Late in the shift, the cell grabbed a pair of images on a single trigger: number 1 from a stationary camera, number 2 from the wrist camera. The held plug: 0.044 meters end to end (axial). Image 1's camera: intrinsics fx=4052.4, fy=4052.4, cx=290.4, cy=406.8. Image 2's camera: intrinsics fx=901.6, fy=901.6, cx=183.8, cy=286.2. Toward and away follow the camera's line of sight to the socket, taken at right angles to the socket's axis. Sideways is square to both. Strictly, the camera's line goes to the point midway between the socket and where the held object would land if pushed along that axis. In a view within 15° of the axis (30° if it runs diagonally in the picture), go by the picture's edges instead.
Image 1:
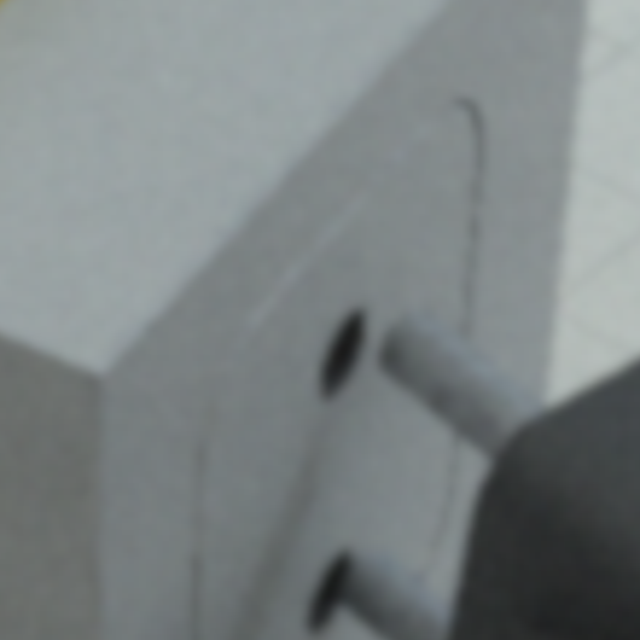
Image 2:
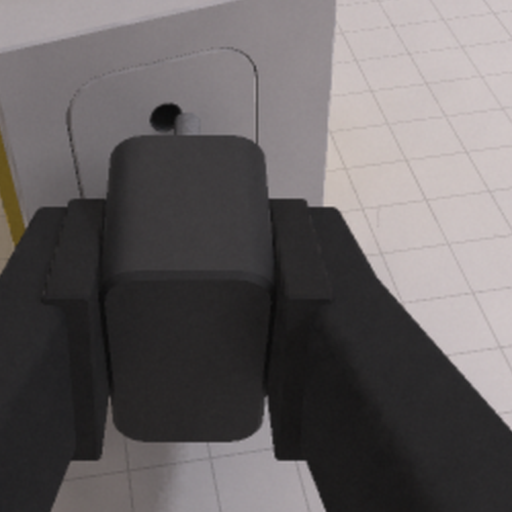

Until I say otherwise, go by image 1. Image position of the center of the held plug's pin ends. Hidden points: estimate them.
[379, 458]

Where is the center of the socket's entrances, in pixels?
[336, 476]

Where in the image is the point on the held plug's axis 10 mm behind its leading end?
[498, 558]

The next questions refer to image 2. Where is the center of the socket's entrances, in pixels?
[170, 162]

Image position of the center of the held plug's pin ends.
[187, 164]

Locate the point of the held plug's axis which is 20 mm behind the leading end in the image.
[187, 248]

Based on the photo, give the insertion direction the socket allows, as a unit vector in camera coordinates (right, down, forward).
[-0.31, -0.67, 0.67]

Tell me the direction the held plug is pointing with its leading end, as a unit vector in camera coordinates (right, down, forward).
[0.00, -0.76, 0.65]

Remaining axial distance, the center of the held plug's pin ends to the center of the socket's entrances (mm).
1 mm

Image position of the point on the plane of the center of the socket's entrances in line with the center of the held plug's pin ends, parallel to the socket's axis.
[185, 159]

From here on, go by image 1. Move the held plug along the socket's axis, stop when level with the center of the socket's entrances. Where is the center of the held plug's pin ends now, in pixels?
[359, 450]

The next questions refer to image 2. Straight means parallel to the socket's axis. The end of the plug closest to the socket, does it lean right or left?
It leans right.

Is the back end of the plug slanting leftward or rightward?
It slants leftward.

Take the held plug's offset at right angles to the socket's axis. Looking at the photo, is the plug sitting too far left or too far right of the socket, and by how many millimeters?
Too far right, 3 mm

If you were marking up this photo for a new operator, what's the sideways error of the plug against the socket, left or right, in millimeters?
Right, 3 mm

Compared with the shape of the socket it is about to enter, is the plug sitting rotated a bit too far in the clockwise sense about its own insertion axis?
Yes

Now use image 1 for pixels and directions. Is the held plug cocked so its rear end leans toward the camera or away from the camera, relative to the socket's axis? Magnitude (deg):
11° toward

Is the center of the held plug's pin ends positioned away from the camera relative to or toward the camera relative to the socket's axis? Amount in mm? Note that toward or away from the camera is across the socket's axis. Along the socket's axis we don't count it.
2 mm away

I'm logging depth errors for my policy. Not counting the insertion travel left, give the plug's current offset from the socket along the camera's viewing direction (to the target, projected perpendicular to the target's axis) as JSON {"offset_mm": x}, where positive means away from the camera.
{"offset_mm": 2}
